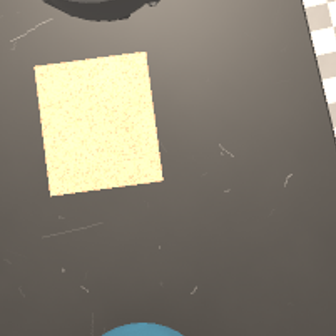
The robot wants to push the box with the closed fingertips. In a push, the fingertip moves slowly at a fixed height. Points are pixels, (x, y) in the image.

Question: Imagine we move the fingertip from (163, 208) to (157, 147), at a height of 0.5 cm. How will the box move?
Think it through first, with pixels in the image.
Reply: In the image, it goes mostly up.
The center of mass is at (104, 120). Projected to the push's height, it's at (108, 119).
The push's line passes right of the center of mass.
Pushing up, right of the center of mass, turns it counterclockwise.
Answer: It slides, and turns counterclockwise by about 10° (seen from above).
